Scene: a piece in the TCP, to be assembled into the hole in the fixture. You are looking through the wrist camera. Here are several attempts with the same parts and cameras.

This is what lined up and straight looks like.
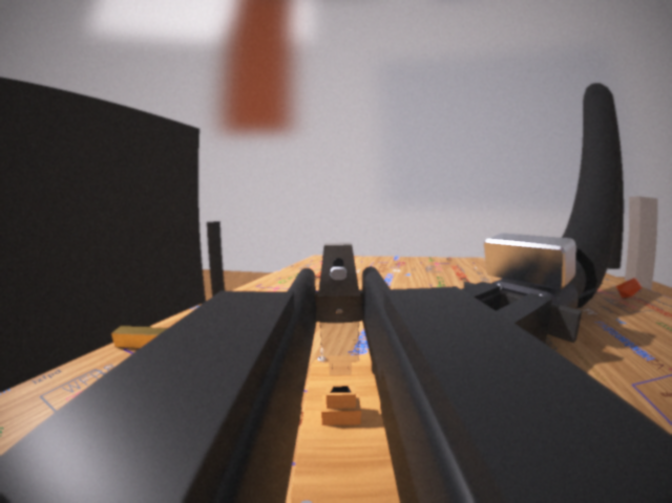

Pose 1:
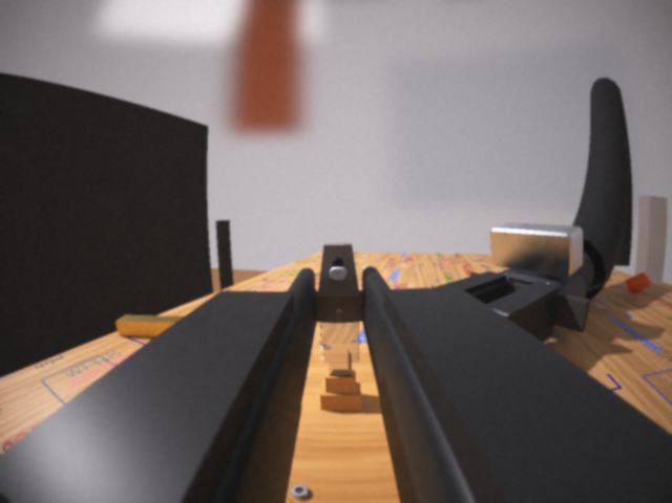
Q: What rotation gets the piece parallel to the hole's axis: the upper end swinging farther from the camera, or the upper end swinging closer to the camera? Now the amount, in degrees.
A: 0°

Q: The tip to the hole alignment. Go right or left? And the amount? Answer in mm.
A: 0.0 mm

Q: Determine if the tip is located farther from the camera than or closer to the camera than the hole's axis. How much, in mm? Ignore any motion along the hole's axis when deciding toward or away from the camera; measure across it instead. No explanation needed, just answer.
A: 0.0 mm
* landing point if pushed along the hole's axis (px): [340, 372]

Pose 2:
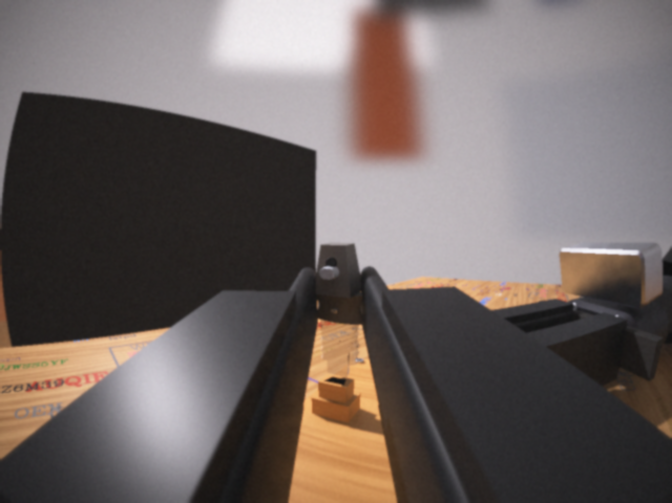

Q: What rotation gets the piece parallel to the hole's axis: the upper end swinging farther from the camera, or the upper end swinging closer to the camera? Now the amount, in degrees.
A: 5° farther

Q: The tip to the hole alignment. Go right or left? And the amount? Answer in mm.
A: 1.4 mm left

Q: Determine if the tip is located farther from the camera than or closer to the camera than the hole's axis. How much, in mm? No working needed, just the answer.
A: 2.1 mm farther
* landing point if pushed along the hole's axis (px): [340, 378]

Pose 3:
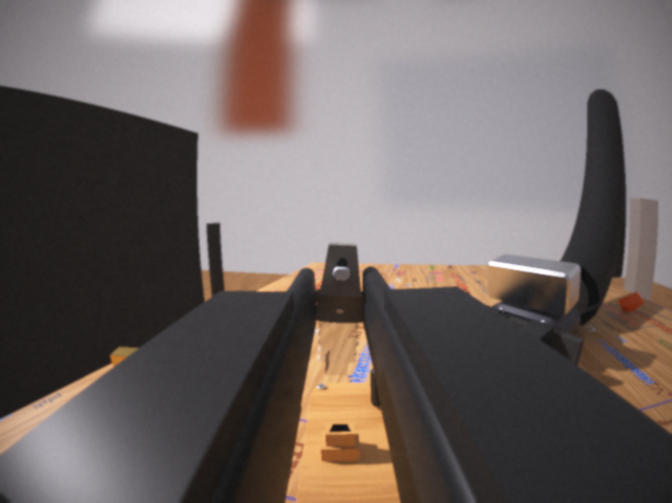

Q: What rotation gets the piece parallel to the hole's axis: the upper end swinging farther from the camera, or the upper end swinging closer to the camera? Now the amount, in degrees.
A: 0°

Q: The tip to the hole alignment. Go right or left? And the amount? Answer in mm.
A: 1.0 mm right

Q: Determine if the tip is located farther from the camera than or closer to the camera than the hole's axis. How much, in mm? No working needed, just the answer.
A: 7.1 mm farther
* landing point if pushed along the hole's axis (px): [337, 417]

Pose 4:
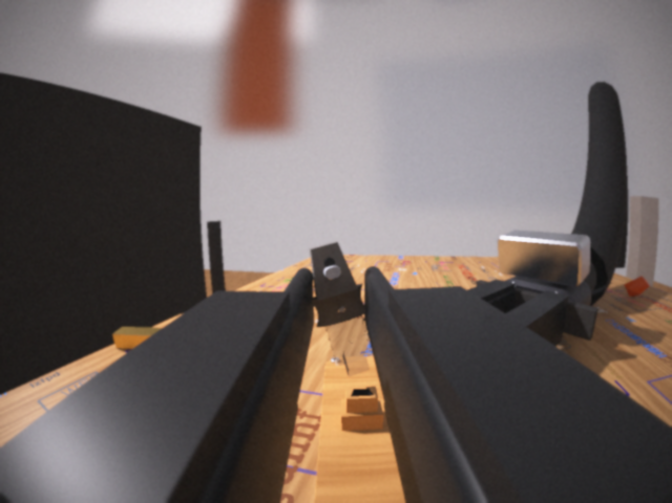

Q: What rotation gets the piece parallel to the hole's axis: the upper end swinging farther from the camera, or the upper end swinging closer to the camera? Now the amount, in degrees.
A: 1° closer

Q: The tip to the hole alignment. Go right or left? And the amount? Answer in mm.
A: 1.6 mm right

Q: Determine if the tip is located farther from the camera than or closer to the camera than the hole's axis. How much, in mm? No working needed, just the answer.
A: 5.4 mm farther
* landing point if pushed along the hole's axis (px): [357, 384]

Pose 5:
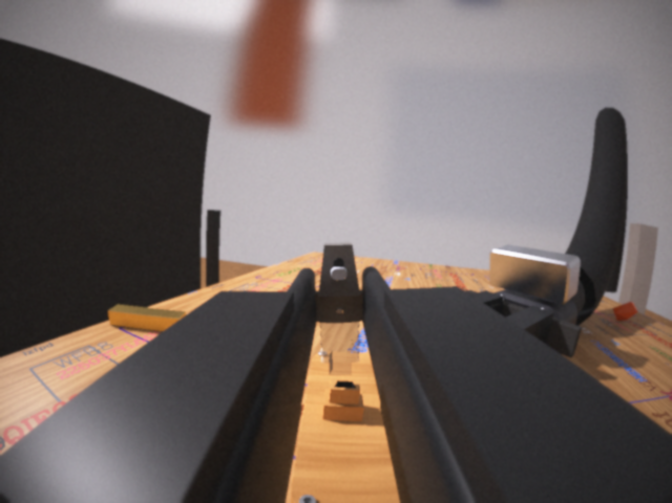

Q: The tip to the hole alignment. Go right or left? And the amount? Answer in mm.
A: 2.2 mm right

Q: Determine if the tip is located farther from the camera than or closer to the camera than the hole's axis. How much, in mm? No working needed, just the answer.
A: 0.1 mm farther
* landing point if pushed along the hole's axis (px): [339, 383]

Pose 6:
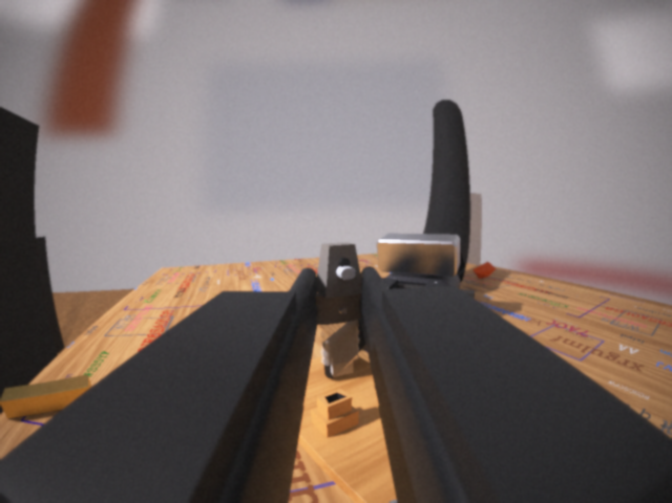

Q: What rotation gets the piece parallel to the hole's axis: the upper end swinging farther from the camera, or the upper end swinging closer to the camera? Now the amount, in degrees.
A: 0°

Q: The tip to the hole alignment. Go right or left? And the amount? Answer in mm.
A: 2.6 mm left

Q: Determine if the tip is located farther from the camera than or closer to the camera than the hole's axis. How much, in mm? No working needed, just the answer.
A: 1.1 mm farther
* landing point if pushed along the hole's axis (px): [340, 395]

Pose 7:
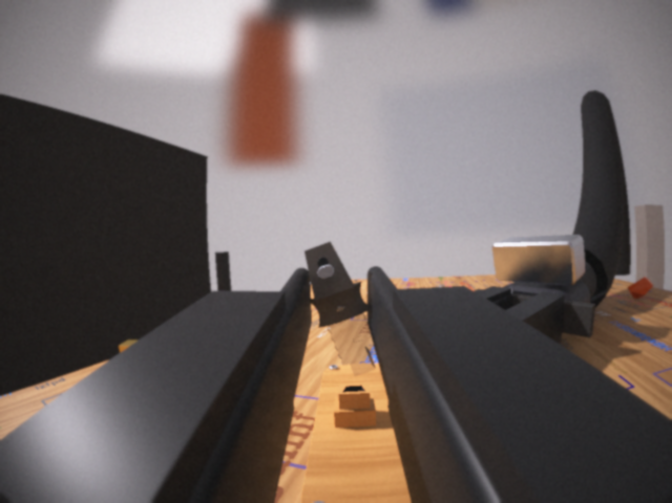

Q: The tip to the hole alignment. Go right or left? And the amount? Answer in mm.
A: 4.4 mm left

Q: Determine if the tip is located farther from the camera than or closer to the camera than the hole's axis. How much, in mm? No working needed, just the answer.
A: 1.0 mm farther
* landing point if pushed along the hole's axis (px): [365, 387]
